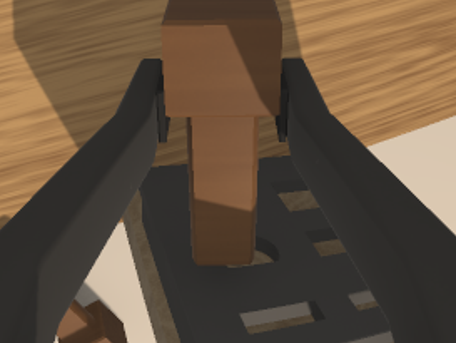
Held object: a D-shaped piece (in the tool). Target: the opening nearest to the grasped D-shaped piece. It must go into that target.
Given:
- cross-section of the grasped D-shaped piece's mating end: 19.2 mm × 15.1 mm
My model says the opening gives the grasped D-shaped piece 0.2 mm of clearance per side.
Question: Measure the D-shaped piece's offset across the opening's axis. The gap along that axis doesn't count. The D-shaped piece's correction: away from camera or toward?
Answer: Away from the camera.
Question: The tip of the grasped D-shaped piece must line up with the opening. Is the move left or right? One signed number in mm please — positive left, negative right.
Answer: -7.8
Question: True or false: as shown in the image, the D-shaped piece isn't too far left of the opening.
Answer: False
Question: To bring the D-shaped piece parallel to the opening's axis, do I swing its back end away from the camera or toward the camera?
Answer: away
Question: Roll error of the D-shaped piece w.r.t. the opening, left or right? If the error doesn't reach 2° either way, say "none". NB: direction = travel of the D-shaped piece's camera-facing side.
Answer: left
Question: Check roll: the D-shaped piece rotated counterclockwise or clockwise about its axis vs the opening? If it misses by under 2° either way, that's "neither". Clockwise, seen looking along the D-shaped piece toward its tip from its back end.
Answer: clockwise
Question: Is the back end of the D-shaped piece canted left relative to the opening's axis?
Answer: yes
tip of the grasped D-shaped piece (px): (223, 254)
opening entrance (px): (248, 253)
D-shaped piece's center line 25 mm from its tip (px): (223, 187)
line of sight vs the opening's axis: 52°
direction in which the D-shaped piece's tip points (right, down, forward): [0.01, 0.91, 0.41]
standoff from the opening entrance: 2.8 mm
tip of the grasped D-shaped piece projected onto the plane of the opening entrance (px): (222, 261)
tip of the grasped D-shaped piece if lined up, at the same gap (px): (249, 246)
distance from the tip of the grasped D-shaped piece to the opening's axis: 9.5 mm
